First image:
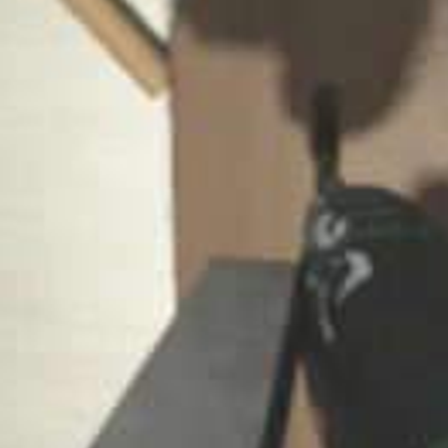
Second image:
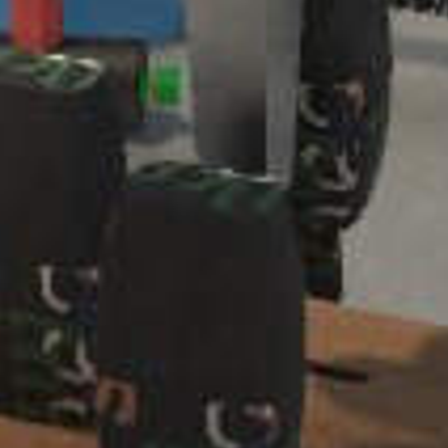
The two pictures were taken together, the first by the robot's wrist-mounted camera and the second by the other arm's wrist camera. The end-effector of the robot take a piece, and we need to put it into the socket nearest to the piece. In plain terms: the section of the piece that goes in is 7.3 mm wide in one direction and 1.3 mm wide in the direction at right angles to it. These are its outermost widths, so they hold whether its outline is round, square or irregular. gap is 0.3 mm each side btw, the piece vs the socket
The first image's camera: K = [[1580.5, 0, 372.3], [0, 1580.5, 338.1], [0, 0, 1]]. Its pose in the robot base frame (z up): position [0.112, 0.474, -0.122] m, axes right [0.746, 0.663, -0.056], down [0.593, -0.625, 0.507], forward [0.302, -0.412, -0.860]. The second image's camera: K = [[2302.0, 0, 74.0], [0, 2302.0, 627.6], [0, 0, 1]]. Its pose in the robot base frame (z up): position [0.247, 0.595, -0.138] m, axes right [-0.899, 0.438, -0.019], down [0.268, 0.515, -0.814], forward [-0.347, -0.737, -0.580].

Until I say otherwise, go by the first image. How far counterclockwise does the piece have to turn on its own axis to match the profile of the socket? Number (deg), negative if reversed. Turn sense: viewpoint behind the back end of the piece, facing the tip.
2
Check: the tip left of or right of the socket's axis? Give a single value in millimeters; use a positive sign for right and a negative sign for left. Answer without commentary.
0.6
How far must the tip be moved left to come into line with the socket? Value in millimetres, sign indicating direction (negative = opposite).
0.6
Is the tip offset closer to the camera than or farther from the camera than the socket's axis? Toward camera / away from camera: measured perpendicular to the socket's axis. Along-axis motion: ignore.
Farther
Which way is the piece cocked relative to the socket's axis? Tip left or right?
Left
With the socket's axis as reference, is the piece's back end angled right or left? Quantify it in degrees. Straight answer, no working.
Right, 16 degrees
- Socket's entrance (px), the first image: [327, 128]
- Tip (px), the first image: [321, 193]
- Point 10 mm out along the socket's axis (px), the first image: [317, 177]
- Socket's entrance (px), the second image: [328, 370]
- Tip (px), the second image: [308, 293]
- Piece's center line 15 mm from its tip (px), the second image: [298, 170]
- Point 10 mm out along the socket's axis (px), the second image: [332, 278]
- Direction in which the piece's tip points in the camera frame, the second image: [0.14, 0.64, 0.76]
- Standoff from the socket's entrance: 8.1 mm
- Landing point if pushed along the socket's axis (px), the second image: [304, 366]
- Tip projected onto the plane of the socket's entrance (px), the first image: [329, 153]
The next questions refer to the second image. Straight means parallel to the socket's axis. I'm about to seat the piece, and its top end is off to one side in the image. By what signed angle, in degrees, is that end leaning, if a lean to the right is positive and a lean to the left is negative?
-5°
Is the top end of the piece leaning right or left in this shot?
Left.
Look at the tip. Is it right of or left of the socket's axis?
Left
